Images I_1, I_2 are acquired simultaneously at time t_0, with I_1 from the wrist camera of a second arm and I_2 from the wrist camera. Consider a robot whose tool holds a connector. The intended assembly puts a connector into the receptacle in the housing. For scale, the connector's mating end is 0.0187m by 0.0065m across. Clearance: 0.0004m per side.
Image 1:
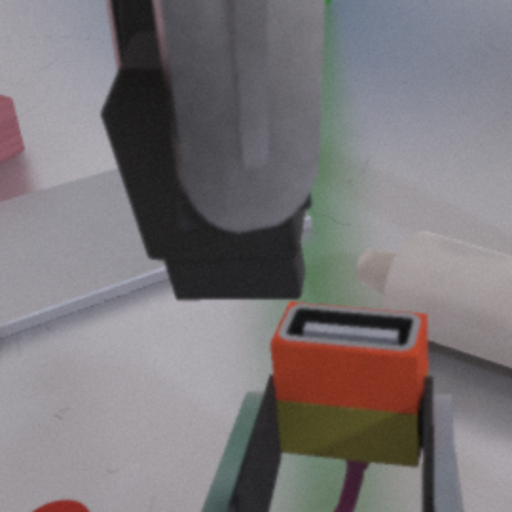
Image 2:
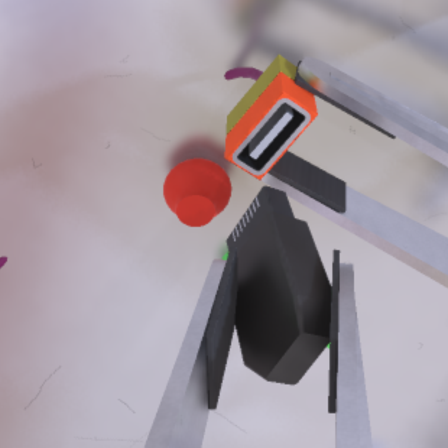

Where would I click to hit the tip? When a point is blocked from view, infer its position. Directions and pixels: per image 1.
(241, 284)
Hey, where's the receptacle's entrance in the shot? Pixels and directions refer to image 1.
(350, 326)
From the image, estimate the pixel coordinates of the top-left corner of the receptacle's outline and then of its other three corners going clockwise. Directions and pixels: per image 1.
(297, 307), (414, 318), (406, 346), (284, 335)
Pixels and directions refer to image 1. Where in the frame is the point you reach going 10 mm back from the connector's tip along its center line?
(230, 237)
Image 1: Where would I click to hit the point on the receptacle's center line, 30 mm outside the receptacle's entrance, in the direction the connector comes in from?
(341, 159)
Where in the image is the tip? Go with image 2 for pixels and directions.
(255, 216)
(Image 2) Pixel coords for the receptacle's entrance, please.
(271, 137)
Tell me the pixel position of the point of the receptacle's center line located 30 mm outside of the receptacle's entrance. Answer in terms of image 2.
(275, 206)
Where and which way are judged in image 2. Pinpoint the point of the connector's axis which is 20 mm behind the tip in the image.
(273, 277)
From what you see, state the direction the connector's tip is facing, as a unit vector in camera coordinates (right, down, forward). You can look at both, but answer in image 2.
[-0.29, -0.54, 0.79]
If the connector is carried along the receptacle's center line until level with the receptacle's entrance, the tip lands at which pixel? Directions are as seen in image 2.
(255, 191)
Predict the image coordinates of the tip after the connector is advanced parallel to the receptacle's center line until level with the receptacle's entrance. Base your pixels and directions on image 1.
(248, 342)
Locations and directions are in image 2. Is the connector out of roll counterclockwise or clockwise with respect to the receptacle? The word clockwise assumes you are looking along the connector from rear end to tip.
counterclockwise
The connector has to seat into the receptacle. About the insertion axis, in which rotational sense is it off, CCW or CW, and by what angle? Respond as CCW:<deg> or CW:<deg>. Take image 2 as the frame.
CCW:8
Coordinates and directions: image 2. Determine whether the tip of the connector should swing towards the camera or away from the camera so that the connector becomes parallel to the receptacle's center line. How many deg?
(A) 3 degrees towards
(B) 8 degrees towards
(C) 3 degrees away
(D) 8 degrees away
D
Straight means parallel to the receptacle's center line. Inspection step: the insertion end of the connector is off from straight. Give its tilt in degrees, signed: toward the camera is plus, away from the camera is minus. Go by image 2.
8°
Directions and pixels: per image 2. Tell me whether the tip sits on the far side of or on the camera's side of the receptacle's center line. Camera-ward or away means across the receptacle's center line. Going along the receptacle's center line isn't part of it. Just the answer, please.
far side
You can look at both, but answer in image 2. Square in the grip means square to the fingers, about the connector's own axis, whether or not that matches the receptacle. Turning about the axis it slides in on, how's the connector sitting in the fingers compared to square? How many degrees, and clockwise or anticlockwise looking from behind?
33 degrees clockwise
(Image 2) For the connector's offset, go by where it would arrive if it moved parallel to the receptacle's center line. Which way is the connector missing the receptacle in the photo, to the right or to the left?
It's missing it to the left.
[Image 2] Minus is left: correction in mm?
4.5 mm
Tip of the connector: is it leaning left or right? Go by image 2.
Left.
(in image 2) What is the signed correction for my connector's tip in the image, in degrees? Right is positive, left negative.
10°
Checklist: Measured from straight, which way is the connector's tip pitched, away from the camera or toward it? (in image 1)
The tip is pitched 13° away from the camera.
